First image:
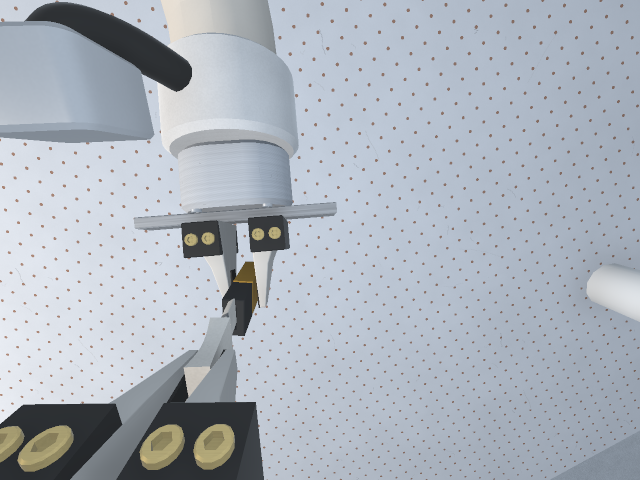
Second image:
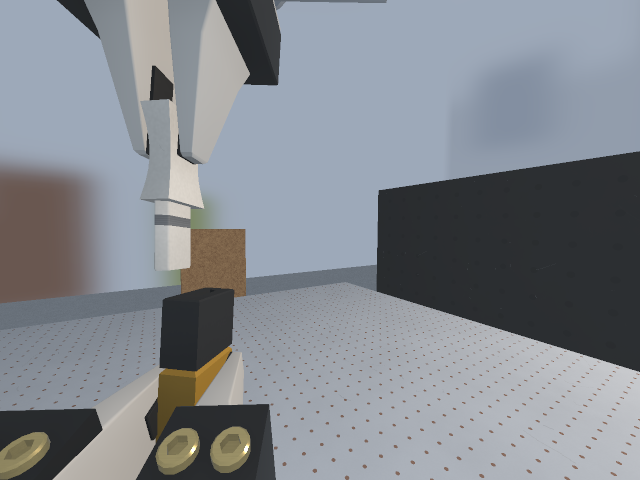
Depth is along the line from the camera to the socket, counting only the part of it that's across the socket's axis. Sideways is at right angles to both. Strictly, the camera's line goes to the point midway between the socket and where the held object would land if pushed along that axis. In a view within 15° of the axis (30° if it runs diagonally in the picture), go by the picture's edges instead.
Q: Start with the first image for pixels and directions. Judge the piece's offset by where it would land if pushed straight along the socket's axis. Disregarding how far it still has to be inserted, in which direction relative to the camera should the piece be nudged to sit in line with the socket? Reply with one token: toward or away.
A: away
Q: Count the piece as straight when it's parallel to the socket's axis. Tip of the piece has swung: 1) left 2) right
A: 1
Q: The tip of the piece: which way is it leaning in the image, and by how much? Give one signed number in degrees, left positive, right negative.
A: 2.8°
